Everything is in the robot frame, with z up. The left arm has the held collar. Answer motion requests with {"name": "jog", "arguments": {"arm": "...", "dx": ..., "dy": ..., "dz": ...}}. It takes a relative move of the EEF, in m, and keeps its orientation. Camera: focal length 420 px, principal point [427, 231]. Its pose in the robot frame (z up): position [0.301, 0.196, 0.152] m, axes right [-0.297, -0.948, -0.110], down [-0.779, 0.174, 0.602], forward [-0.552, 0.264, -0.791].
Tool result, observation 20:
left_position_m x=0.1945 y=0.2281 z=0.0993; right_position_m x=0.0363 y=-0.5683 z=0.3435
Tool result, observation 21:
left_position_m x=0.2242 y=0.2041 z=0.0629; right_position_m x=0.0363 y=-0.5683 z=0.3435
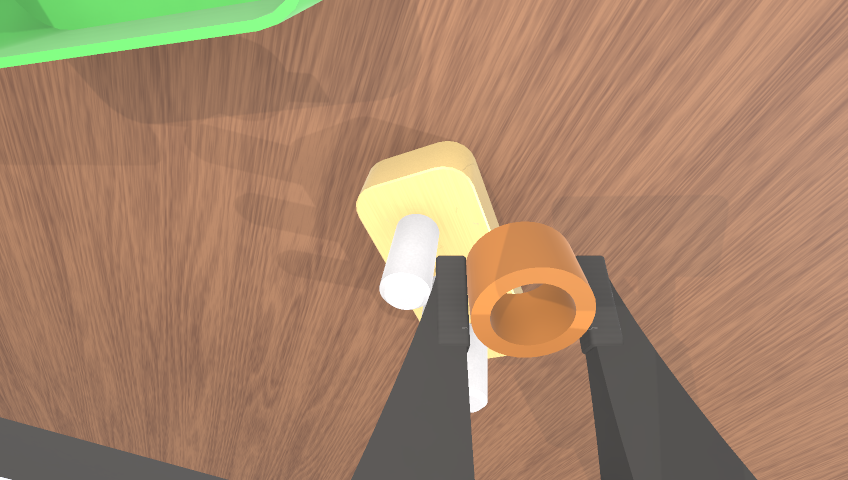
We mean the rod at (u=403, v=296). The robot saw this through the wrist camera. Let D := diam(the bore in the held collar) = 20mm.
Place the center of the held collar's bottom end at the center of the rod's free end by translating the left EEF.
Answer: {"name": "jog", "arguments": {"arm": "left", "dx": -0.0105, "dy": 0.0380, "dz": -0.0058}}
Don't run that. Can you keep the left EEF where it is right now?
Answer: {"name": "jog", "arguments": {"arm": "left", "dx": 0.0000, "dy": 0.0000, "dz": 0.0000}}
